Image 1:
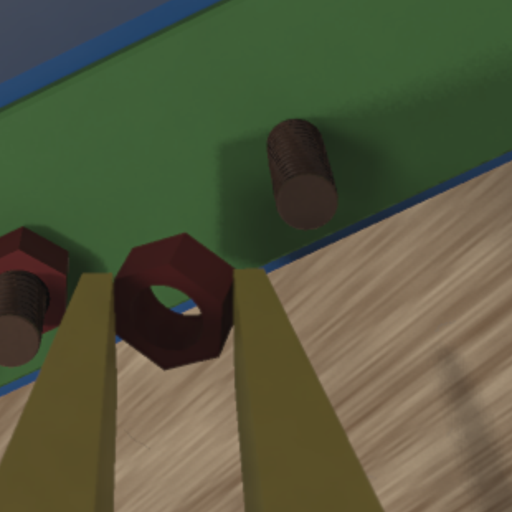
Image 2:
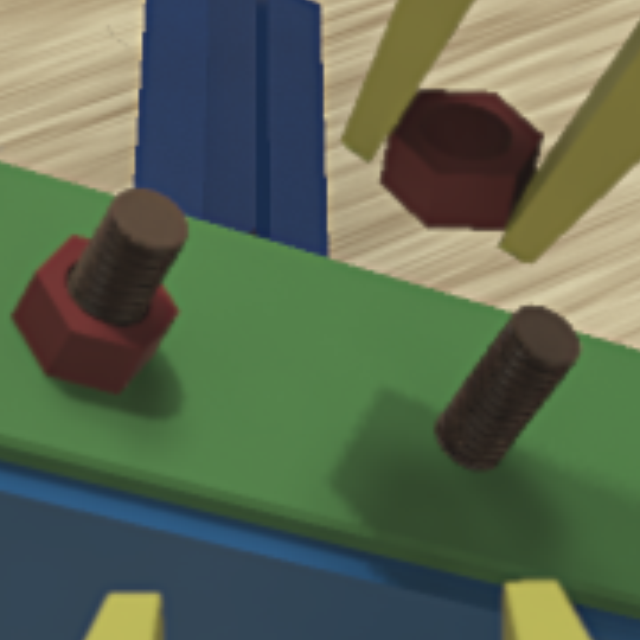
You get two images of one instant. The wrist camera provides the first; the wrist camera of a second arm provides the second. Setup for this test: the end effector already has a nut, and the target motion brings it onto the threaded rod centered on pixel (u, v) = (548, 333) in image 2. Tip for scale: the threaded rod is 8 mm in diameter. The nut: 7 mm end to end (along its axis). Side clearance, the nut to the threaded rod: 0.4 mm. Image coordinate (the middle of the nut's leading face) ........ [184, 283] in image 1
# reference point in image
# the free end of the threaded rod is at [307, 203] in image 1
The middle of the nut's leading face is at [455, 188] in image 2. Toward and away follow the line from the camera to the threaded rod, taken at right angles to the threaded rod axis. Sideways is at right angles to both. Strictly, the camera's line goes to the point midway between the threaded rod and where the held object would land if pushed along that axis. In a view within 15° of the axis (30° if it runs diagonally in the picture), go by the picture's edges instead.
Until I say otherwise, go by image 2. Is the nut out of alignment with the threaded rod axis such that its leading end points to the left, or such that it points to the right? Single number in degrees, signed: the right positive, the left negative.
18

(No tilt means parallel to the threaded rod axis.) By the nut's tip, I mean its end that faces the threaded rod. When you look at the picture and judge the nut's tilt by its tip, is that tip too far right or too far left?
The tip is too far right.

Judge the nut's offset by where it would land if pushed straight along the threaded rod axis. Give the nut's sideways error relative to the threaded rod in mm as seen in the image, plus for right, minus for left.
-15 mm
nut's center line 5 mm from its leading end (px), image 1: [171, 308]
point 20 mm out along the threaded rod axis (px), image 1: [326, 287]
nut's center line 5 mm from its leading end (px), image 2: [463, 146]
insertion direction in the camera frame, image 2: [-0.44, 0.72, 0.54]
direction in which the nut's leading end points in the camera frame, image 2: [-0.13, 0.81, 0.57]
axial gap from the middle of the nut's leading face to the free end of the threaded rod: 11 mm
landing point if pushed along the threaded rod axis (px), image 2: [401, 267]
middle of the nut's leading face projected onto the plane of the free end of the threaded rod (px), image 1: [182, 236]
